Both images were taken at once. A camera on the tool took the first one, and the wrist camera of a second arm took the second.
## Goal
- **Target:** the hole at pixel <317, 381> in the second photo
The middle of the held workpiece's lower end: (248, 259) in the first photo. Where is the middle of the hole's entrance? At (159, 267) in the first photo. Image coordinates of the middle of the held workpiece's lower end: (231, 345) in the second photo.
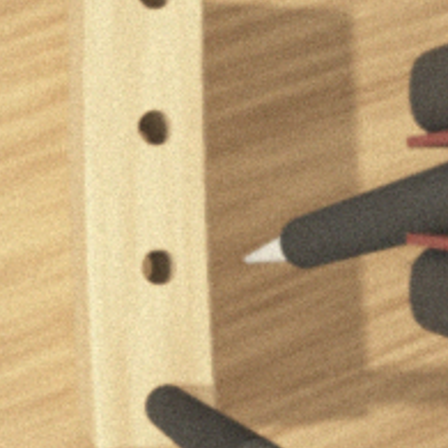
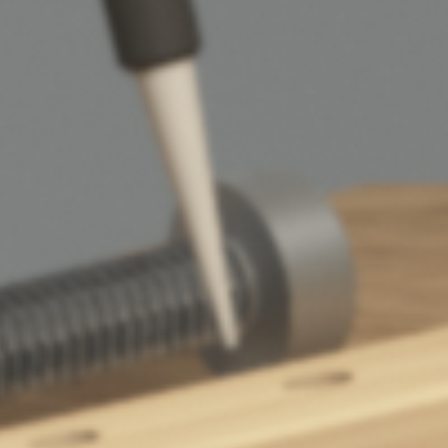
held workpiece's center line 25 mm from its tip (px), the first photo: (288, 247)
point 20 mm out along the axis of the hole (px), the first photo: (176, 267)
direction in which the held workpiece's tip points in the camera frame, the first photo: [-0.47, 0.15, 0.87]
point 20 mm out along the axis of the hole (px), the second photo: (293, 194)
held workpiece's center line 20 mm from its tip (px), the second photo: (189, 172)
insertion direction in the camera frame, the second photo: [0.17, 0.96, 0.21]
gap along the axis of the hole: 1.6 mm
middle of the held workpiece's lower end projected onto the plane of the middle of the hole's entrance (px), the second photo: (233, 359)
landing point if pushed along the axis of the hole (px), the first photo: (246, 259)
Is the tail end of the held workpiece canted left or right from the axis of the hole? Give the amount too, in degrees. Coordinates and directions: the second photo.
6° left
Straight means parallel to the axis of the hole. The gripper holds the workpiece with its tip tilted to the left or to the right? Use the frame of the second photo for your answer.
The tip is tilted to the right.
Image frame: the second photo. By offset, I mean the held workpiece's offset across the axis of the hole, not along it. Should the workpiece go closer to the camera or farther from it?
Closer
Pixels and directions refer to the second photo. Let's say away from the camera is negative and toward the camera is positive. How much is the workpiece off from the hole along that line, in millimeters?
-16.6 mm
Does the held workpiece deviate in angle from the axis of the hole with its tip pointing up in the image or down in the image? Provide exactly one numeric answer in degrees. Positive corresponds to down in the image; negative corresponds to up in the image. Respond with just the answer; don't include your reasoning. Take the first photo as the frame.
5
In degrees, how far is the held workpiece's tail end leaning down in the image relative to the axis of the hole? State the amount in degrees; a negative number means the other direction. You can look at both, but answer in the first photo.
-5
